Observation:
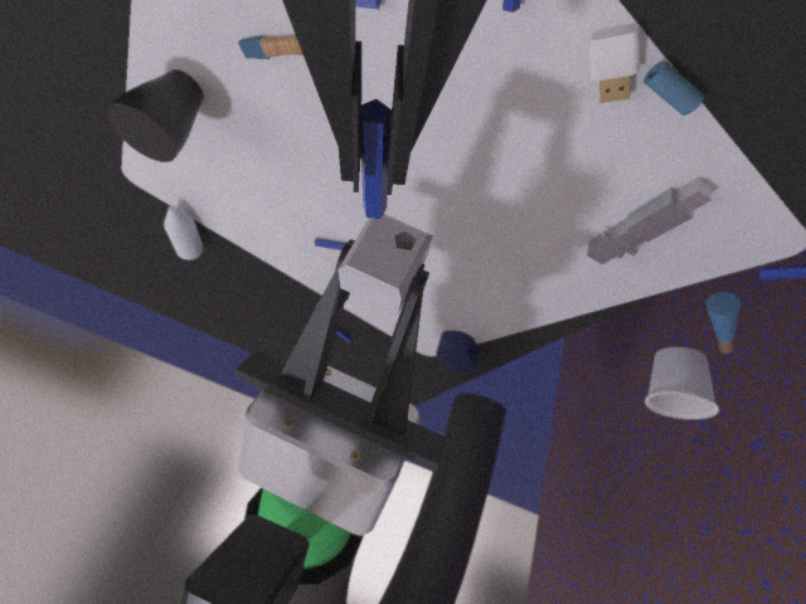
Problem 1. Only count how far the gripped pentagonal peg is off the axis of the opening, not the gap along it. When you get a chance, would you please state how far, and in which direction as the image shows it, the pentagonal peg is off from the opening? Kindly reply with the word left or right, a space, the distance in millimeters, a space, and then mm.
left 11.0 mm
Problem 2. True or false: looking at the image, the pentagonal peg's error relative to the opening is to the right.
False
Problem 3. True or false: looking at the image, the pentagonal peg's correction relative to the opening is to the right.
True
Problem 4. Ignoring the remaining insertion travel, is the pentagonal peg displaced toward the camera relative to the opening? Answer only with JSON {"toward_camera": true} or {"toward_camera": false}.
{"toward_camera": true}
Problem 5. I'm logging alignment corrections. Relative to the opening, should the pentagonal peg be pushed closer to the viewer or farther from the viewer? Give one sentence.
It should be pushed farther from the viewer.
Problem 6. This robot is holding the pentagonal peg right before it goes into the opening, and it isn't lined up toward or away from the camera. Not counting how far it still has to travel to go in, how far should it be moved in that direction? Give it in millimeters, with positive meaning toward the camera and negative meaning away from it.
-5.9 mm
